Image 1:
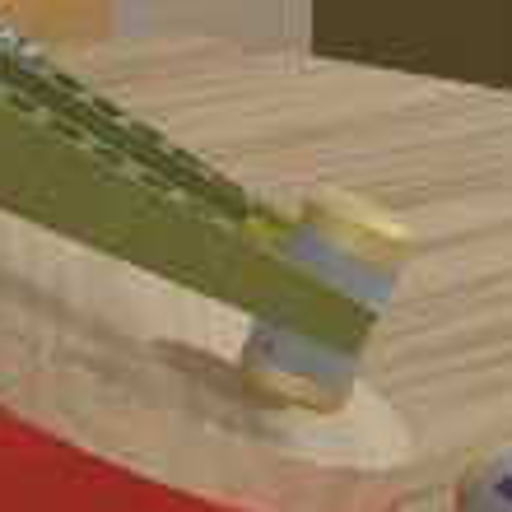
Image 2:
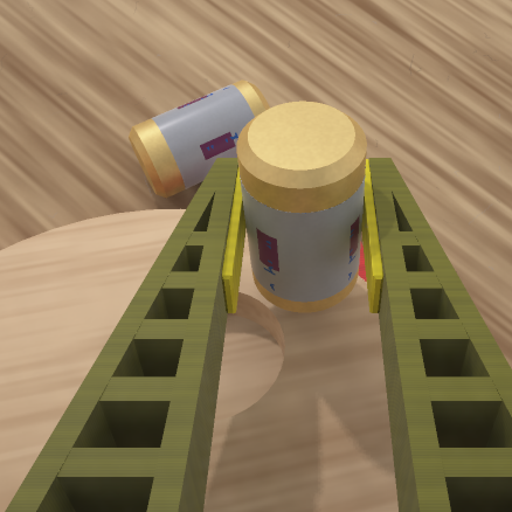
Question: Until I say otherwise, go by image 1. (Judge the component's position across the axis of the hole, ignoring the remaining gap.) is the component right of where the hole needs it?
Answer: yes
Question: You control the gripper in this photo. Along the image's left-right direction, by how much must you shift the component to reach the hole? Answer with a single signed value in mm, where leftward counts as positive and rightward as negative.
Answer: +13 mm
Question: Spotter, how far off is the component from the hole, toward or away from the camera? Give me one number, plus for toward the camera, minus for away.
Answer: +19 mm
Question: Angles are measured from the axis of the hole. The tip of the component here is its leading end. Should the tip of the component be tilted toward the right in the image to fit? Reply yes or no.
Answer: no
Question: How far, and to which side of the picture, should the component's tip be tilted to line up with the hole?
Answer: 3° to the left
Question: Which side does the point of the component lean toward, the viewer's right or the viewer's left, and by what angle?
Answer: The viewer's right, 3°
